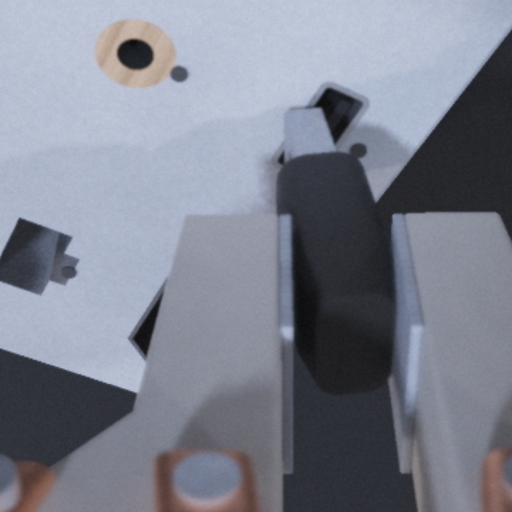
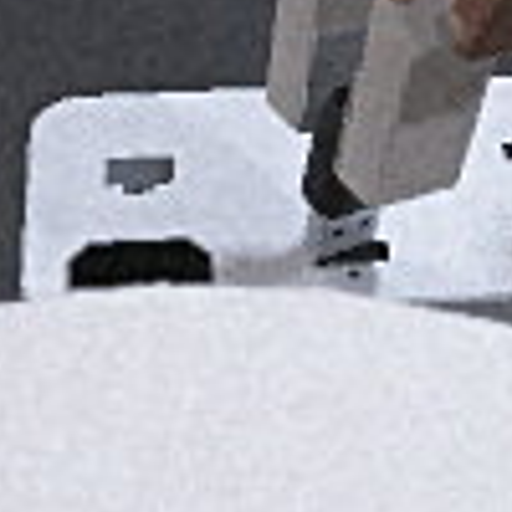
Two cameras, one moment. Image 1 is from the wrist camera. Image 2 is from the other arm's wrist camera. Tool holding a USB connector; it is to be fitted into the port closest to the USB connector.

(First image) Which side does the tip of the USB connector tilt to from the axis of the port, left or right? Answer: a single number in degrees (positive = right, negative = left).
-8
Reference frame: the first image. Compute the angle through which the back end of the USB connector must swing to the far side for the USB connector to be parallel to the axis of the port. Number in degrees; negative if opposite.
+5
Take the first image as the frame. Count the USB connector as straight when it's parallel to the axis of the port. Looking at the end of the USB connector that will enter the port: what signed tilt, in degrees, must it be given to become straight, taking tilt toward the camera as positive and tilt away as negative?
5°
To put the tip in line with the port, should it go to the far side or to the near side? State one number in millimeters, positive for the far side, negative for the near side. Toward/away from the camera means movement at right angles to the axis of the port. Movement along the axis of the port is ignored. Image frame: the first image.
-1.3
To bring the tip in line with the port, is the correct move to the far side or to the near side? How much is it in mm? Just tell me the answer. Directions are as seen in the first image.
near side, 1.3 mm
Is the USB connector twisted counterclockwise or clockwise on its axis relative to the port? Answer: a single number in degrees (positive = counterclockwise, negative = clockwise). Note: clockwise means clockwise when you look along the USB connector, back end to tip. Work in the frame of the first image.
+28
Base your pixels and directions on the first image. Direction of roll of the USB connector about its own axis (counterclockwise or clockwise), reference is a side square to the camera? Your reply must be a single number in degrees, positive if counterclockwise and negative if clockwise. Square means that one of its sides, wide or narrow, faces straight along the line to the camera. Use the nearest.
-13
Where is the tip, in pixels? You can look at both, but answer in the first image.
[303, 152]
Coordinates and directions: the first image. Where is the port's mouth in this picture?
[319, 132]
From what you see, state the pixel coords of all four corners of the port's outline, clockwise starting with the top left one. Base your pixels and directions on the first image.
[327, 85], [365, 102], [312, 177], [275, 162]
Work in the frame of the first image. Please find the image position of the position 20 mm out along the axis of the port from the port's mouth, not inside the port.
[324, 250]
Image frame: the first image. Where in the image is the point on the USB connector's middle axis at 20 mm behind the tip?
[331, 258]
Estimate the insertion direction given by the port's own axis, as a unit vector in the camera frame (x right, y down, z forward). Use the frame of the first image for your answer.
[0.01, -0.71, 0.71]
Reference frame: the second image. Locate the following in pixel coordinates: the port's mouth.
[351, 253]
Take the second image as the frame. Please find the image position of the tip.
[338, 241]
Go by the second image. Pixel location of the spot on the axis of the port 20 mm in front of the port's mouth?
[353, 163]
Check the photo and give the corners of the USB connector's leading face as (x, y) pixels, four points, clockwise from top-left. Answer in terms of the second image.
[301, 243], [361, 221], [375, 239], [315, 261]
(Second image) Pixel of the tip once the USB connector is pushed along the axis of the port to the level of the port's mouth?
[338, 249]
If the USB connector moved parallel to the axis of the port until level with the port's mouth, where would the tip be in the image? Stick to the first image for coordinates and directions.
[302, 142]
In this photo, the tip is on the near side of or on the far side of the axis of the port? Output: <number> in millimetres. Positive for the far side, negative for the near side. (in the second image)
+0.8
